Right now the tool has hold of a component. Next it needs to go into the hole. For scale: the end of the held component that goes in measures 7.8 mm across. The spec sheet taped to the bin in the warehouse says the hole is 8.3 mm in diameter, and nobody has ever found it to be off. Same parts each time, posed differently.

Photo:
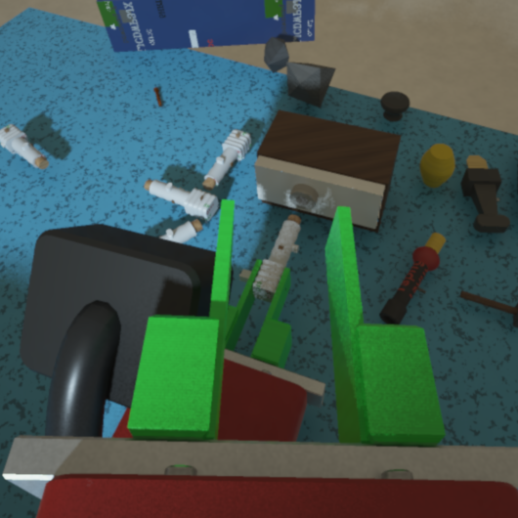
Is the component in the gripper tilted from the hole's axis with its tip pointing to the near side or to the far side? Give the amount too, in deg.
0°
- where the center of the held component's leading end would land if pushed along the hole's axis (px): [302, 200]
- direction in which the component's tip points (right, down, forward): [0.33, -0.72, 0.61]

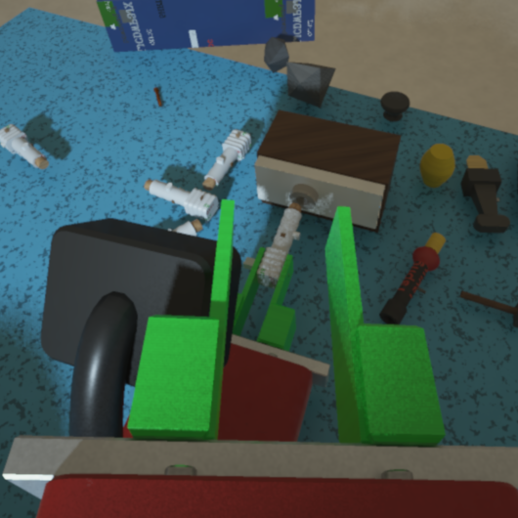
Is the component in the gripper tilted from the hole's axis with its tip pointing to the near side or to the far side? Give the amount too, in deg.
1° to the near side
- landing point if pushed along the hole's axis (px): [298, 200]
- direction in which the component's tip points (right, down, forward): [0.31, -0.75, 0.59]

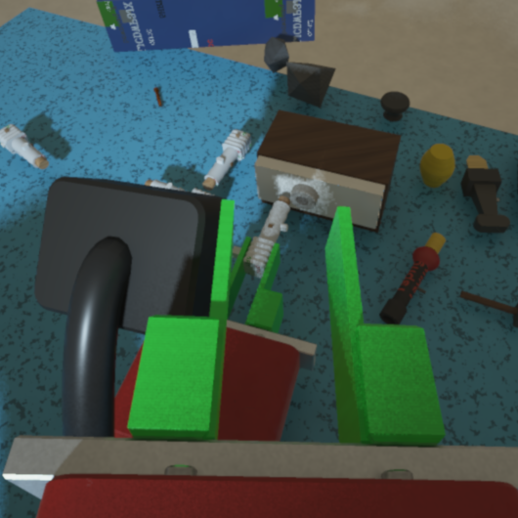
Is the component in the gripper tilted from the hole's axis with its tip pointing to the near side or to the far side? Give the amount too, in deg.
0°
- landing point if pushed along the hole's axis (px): [285, 198]
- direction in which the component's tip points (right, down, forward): [0.33, -0.72, 0.61]

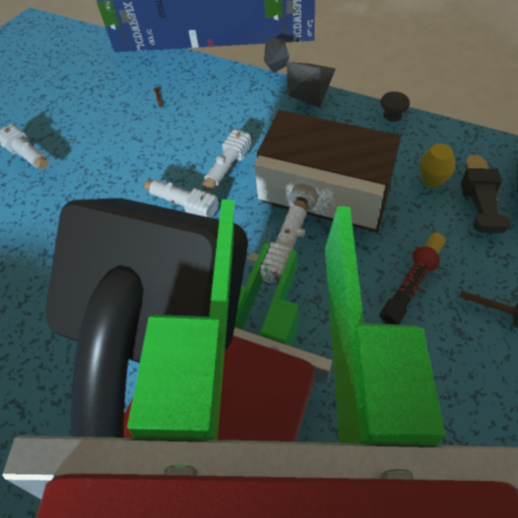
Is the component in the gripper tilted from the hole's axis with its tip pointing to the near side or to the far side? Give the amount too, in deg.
0°
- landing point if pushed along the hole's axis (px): [302, 200]
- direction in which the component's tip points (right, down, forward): [0.33, -0.72, 0.61]

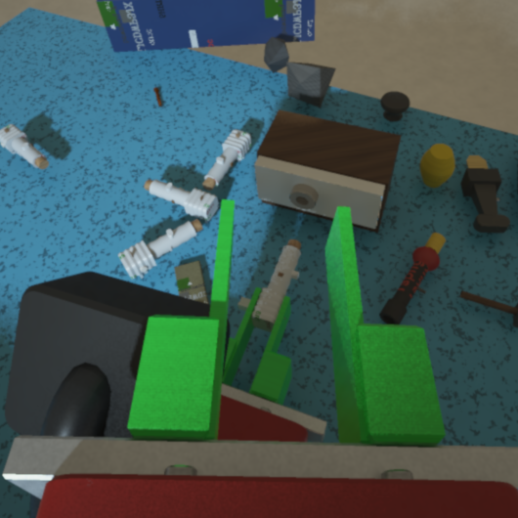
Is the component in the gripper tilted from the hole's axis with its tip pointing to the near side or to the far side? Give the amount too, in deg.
0°
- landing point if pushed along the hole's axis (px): [309, 206]
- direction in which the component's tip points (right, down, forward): [0.33, -0.72, 0.61]

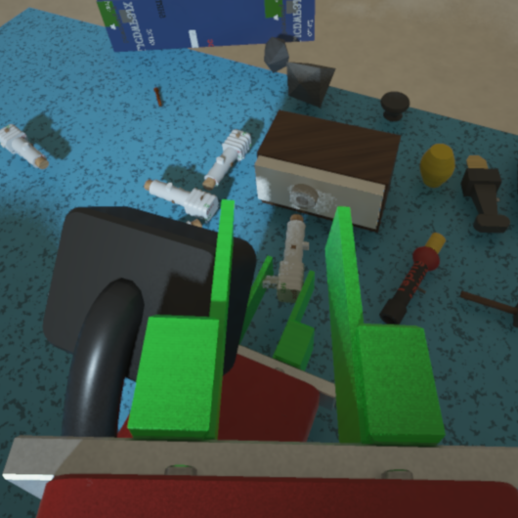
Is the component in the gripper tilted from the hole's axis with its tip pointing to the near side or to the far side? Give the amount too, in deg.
6° to the far side
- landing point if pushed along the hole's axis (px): [303, 202]
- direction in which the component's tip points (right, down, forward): [0.10, -0.72, 0.68]

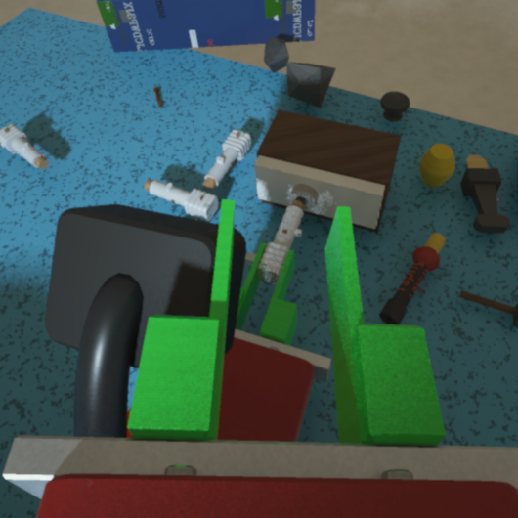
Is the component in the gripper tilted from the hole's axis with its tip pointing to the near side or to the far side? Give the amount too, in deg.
0°
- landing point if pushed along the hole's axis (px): [299, 200]
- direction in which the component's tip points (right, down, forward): [0.33, -0.72, 0.61]

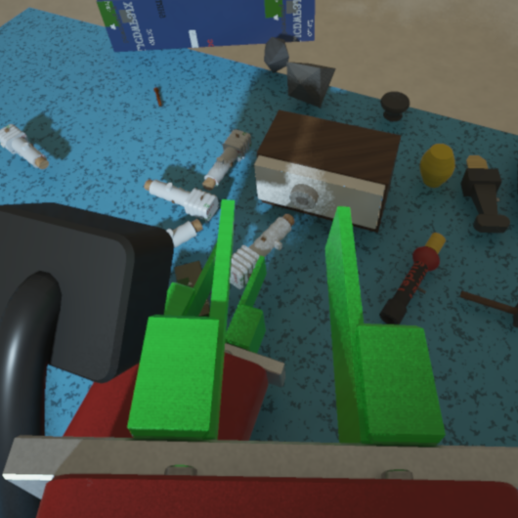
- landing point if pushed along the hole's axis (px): [296, 202]
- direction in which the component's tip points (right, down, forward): [0.61, -0.56, 0.55]
